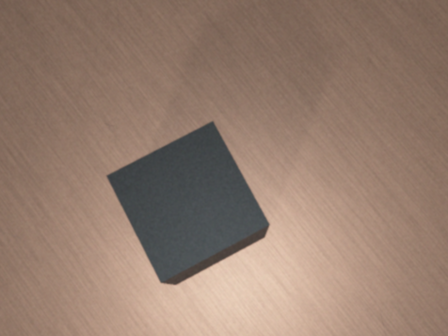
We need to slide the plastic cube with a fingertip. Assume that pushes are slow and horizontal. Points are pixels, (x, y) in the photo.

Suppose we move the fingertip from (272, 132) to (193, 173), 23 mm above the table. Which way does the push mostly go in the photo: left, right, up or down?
left

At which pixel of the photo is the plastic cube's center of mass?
(192, 209)

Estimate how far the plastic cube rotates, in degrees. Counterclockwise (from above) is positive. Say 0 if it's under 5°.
32
